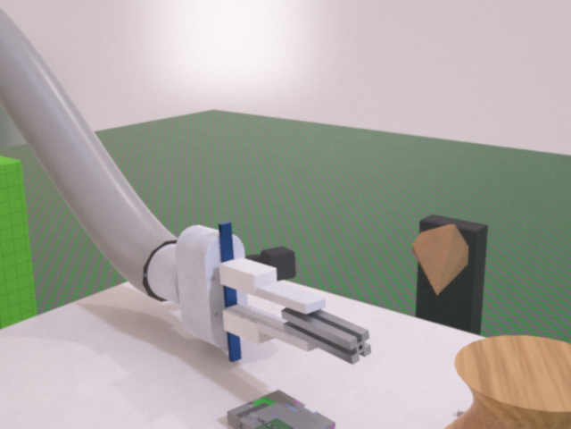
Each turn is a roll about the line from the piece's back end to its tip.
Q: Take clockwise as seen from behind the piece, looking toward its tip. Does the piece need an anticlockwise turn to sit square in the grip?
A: yes
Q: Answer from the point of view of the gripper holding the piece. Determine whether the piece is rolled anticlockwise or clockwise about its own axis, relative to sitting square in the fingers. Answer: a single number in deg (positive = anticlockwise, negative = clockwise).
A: -10
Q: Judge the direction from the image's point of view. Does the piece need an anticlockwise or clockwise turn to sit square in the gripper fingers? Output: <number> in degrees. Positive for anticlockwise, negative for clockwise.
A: -10
